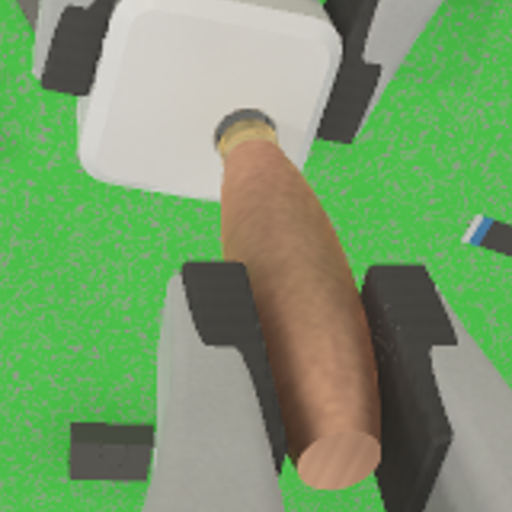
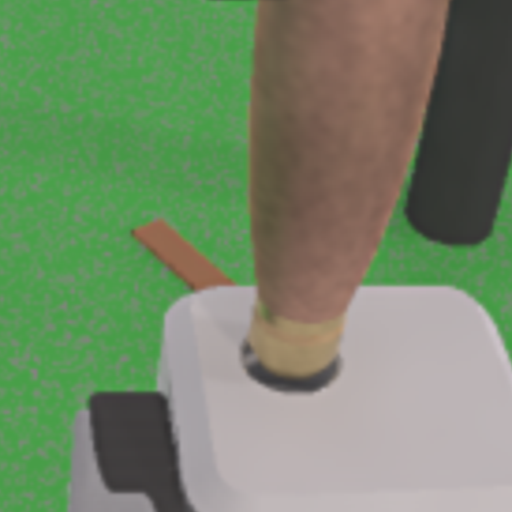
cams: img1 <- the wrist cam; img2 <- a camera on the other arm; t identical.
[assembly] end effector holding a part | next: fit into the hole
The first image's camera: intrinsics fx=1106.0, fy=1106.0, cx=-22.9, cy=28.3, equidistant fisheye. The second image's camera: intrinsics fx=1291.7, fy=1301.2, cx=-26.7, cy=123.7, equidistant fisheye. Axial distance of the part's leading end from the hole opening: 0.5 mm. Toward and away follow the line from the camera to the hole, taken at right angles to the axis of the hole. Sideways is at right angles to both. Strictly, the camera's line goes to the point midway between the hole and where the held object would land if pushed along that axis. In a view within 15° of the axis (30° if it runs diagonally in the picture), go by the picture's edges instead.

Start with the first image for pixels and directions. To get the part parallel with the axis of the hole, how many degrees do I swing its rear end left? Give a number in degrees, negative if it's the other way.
0.0

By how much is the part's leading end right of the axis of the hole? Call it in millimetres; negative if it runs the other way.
0.0
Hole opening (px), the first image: (246, 137)
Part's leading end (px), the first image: (246, 139)
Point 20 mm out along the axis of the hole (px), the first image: (269, 214)
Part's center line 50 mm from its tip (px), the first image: (315, 371)
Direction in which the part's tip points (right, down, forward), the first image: [0.06, -0.41, 0.91]
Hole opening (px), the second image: (290, 358)
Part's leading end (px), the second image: (291, 354)
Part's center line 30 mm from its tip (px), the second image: (343, 63)
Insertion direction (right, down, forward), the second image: [0.00, 0.85, 0.52]
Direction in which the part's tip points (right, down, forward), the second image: [0.00, 0.85, 0.52]
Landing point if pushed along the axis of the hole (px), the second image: (290, 358)
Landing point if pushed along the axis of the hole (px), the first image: (246, 137)

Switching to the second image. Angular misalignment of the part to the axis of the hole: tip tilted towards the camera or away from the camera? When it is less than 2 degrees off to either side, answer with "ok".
ok
